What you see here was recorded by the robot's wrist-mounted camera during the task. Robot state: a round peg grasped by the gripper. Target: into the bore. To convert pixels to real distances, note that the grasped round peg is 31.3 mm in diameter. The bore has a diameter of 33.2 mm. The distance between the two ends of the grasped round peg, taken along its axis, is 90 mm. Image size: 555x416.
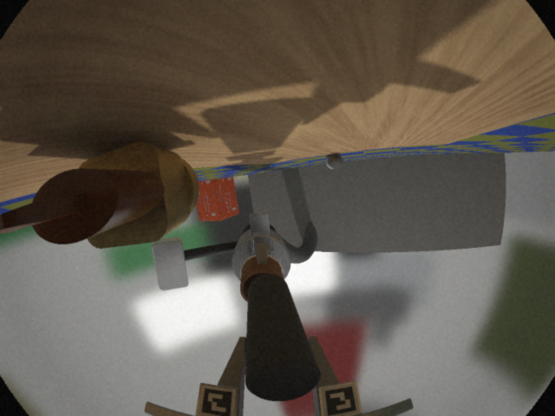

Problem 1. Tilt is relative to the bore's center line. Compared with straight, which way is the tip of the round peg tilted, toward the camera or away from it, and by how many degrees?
Away from the camera, 6.6°
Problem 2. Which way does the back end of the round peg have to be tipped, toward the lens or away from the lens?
Away from the lens
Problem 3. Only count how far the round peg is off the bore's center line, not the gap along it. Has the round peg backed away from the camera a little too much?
No
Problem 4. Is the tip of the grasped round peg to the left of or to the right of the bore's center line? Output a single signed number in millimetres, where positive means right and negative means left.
4.3
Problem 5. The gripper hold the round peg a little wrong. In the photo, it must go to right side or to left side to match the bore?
Left side
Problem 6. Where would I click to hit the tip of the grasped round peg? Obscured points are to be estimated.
[268, 290]
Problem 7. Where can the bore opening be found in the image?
[263, 289]
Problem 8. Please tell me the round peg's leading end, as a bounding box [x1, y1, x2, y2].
[251, 275, 285, 305]
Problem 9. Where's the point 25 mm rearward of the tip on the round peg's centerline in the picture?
[271, 307]
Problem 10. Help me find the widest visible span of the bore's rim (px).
40
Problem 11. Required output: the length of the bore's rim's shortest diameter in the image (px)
32
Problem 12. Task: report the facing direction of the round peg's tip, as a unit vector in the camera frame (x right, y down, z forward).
[-0.11, -0.08, 0.99]
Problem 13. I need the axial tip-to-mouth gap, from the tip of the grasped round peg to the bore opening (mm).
9.3
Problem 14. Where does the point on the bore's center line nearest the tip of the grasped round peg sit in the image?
[263, 296]
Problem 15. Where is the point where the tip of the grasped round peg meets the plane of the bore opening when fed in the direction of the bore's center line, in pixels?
[267, 284]
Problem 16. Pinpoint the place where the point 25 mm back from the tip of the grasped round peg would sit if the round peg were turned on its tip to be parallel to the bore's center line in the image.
[271, 311]
